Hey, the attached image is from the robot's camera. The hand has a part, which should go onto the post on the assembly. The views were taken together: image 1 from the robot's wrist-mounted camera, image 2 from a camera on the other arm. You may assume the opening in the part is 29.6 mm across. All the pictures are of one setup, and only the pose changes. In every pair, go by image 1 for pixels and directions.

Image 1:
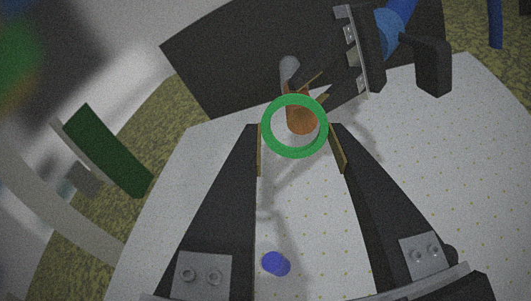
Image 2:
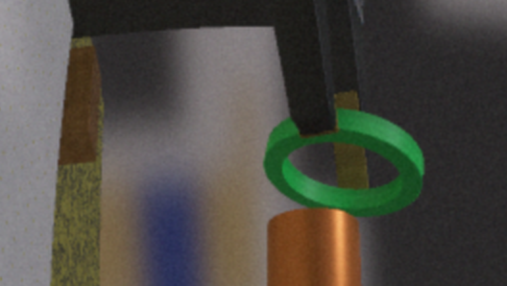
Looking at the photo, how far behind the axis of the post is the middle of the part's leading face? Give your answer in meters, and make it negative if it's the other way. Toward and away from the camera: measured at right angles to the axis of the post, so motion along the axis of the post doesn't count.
-0.0073

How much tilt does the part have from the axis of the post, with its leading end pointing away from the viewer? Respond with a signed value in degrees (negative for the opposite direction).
9

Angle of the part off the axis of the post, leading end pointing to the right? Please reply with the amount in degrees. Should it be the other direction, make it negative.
7

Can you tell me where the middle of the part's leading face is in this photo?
[294, 125]

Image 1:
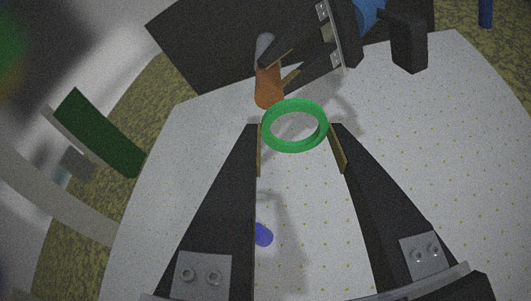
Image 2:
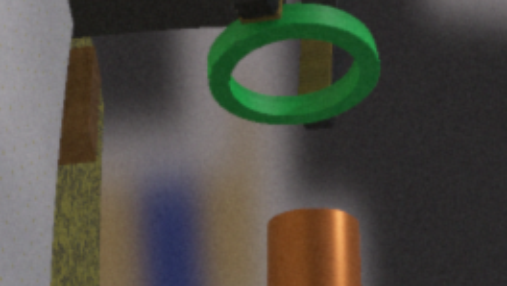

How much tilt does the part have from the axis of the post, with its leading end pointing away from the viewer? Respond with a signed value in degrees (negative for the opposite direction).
-5

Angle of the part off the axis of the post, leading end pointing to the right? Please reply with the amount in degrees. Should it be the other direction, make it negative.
1

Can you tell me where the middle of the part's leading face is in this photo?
[294, 124]

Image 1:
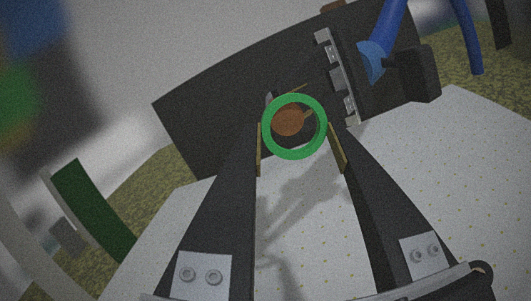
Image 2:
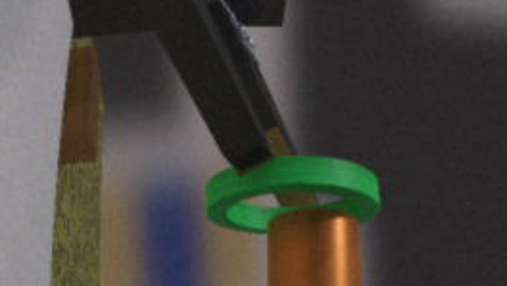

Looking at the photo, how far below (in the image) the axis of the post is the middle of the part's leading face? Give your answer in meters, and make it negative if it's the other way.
0.0037

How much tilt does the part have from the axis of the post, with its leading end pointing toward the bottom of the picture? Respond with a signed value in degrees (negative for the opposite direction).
0

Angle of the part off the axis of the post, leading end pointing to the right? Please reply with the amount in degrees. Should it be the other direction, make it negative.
-6

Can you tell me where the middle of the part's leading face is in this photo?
[293, 125]

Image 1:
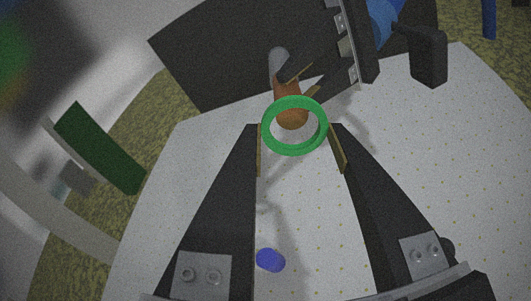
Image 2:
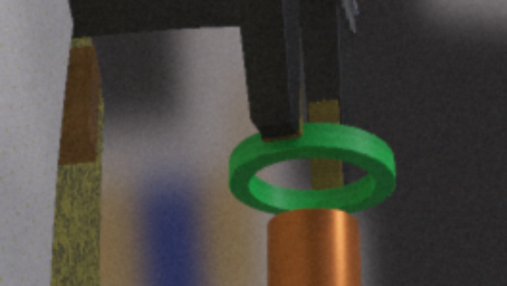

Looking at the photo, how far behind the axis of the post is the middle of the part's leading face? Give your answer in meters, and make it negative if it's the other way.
0.0000

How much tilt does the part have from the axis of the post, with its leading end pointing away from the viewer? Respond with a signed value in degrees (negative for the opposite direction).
0

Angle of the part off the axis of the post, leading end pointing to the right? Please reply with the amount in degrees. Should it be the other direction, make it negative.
0

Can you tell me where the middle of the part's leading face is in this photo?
[294, 124]

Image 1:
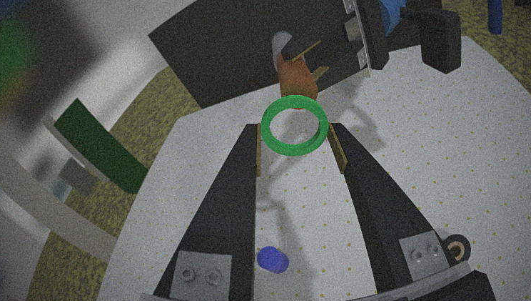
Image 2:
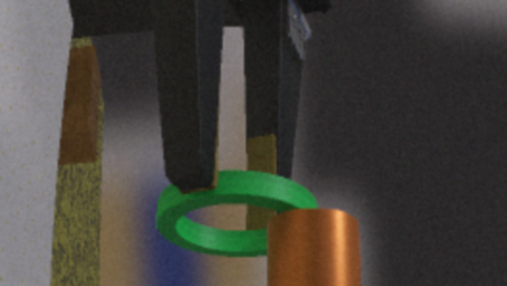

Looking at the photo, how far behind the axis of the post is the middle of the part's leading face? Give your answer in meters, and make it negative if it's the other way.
0.0183

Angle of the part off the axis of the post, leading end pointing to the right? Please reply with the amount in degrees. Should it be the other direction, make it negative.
2

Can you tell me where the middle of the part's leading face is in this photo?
[294, 124]
